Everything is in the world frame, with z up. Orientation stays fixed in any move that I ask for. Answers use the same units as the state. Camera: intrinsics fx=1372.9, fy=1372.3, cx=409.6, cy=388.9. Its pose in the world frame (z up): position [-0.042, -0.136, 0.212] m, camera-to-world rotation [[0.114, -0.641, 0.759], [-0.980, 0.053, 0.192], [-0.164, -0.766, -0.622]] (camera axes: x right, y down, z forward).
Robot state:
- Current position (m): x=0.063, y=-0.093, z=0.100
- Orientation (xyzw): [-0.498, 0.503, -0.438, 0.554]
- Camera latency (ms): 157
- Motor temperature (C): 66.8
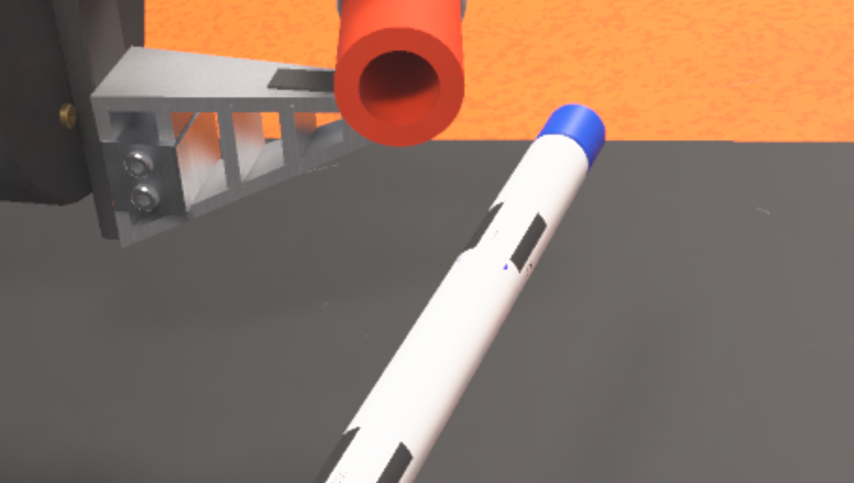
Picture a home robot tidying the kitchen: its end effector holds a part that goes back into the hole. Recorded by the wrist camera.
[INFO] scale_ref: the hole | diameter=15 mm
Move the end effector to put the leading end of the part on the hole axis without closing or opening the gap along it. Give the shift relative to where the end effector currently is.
x=-0.003, y=0.031, z=0.004
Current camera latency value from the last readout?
157 ms
